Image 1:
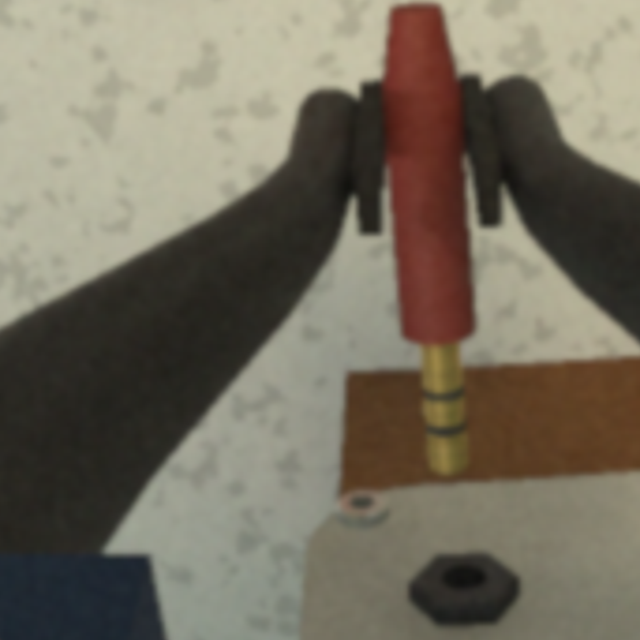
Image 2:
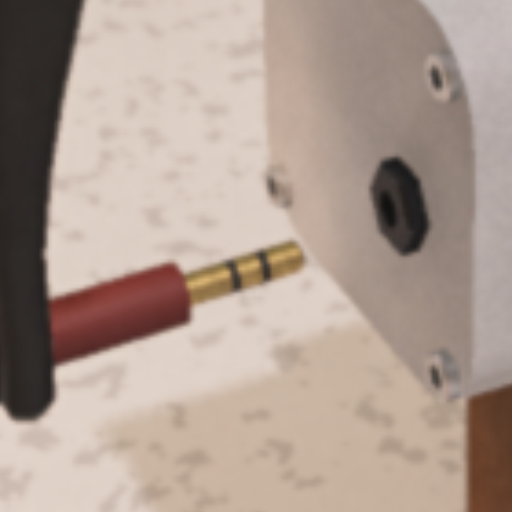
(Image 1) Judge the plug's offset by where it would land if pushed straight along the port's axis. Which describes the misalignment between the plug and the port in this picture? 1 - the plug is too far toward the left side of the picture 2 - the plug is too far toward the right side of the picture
1
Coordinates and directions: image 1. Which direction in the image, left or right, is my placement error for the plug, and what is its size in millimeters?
Left, 0.8 mm
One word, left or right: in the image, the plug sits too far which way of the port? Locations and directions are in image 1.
left
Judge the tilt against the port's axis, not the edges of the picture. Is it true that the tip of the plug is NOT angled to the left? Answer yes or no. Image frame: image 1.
yes
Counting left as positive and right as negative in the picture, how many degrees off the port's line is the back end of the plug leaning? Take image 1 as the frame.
1.7°
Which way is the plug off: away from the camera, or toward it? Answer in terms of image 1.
away
